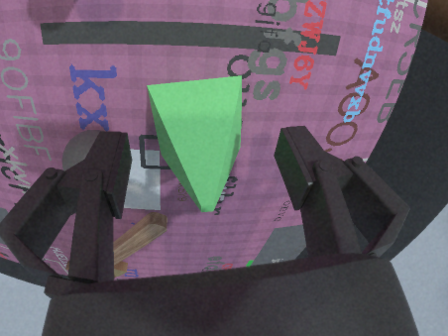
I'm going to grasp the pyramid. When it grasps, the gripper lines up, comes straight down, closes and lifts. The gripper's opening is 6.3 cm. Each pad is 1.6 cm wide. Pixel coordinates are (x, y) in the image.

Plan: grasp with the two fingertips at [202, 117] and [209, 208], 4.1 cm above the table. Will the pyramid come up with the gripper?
Yes.
